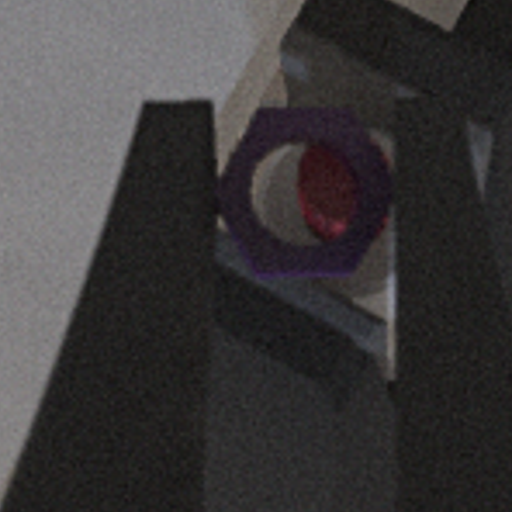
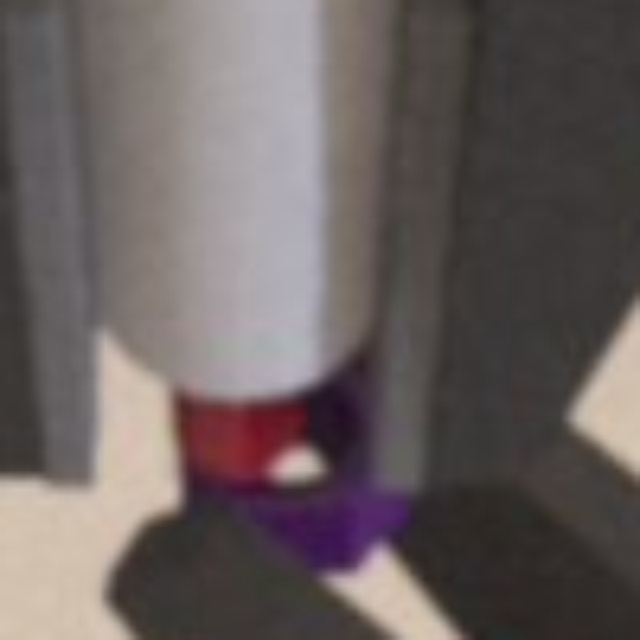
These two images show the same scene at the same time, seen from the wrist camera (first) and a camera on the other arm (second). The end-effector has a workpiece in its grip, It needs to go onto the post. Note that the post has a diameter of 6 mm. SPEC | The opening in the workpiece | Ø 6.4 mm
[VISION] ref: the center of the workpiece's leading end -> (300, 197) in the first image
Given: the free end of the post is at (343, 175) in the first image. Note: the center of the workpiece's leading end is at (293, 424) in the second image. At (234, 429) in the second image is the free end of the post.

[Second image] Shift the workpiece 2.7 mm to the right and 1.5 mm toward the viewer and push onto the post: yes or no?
No. That move goes the wrong way. Tilt the workpiece's rear end 3° to the left and 8° away from the viewer, pivoting on its leading end. Shift the workpiece 2.7 mm to the left and 1.5 mm toward the viewer. Then slide it straight on.
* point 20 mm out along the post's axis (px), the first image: (335, 99)
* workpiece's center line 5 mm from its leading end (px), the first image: (306, 190)
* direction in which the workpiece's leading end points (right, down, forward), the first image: [-0.08, 0.19, 0.98]
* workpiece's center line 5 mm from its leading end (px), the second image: (296, 499)
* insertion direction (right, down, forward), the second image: [0.03, -0.43, -0.90]
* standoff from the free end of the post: 1.6 mm
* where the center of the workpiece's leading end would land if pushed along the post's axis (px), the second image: (294, 403)
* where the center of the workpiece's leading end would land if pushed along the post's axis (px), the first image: (301, 202)
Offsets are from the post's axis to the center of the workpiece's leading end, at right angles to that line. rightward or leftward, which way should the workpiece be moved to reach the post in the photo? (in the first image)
rightward
